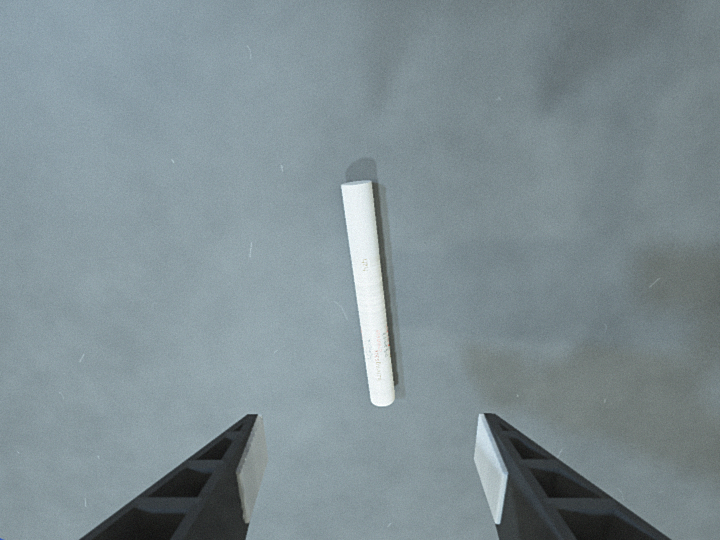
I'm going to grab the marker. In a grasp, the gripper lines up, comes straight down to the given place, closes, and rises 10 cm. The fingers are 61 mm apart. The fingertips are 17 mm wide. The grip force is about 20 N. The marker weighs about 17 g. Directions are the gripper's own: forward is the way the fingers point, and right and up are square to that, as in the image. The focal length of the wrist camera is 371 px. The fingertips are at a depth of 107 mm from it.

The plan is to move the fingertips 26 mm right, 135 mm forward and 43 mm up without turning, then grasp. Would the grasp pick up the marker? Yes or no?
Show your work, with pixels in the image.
Open fingertips: (359, 206) and (462, 204)
Their height above the table: -11 mm
Way in: a finger hits the marker at (357, 200).
Answer: No
